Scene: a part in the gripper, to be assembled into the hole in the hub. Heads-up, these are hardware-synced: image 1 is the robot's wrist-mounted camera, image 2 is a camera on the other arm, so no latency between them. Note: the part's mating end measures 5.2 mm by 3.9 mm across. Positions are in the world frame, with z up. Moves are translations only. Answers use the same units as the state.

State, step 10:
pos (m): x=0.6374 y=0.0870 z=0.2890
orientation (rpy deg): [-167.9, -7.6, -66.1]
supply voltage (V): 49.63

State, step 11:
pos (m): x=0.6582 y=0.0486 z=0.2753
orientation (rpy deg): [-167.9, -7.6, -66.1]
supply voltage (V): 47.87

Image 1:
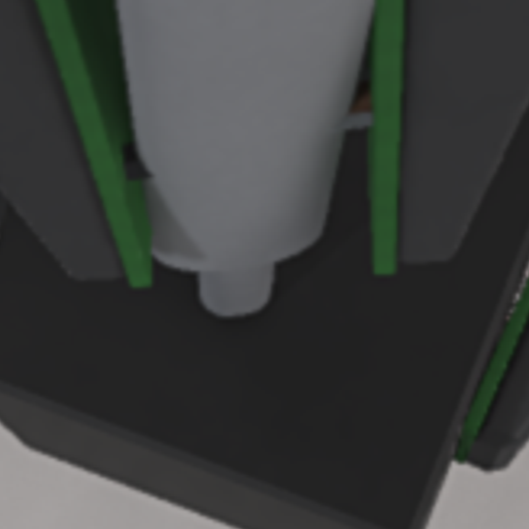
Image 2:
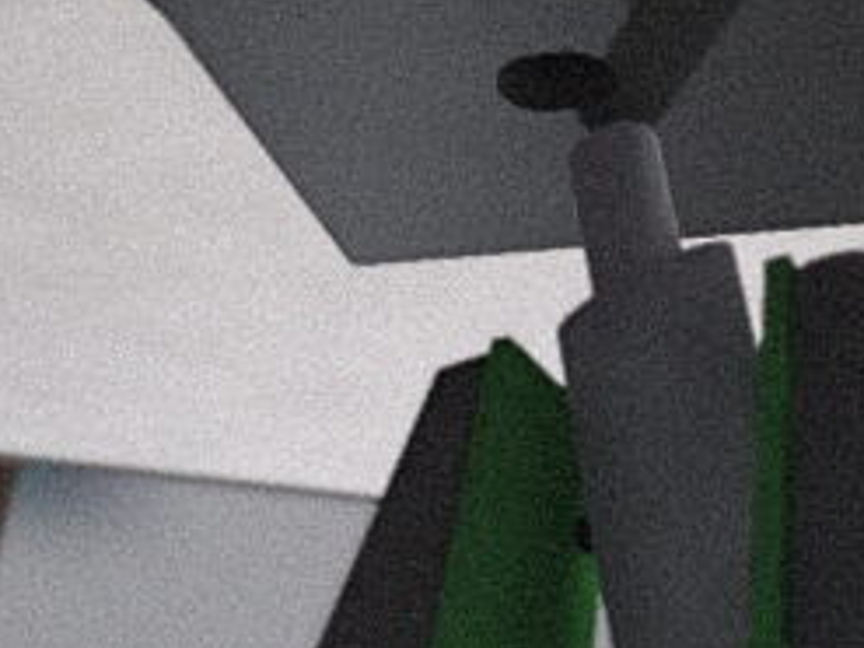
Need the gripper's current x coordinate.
0.6582

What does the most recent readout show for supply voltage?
47.87 V
